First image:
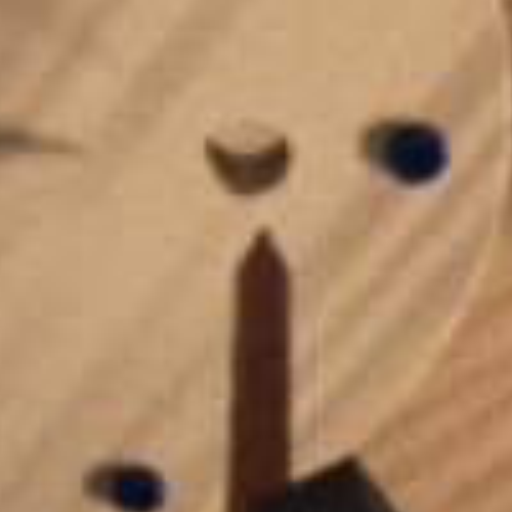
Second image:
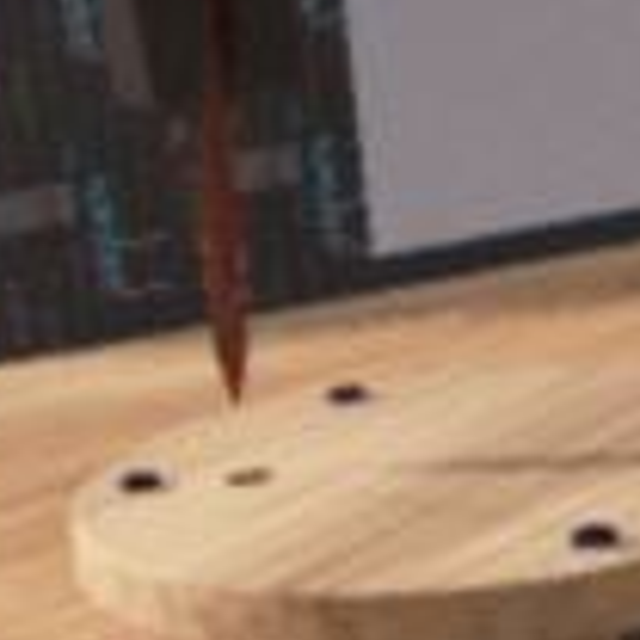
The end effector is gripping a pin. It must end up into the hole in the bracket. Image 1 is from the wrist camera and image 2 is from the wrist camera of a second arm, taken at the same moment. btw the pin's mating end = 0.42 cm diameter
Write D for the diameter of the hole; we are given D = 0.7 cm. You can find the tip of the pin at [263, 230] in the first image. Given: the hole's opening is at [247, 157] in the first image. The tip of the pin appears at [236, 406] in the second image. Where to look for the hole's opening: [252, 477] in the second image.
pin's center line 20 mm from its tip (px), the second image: [221, 238]
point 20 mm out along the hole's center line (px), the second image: [232, 310]
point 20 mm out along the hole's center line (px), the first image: [252, 298]
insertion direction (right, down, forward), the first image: [0.08, -0.57, 0.82]
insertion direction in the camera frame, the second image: [0.13, 0.98, 0.16]
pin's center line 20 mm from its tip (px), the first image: [261, 391]
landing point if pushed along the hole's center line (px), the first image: [260, 176]
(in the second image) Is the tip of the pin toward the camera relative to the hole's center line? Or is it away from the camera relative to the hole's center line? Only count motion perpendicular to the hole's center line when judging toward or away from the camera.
away
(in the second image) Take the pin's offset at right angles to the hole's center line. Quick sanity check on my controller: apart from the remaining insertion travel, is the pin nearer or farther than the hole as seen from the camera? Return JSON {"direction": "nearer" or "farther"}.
{"direction": "farther"}
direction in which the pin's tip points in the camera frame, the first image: [0.11, -0.59, 0.80]
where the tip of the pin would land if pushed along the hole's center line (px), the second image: [244, 473]
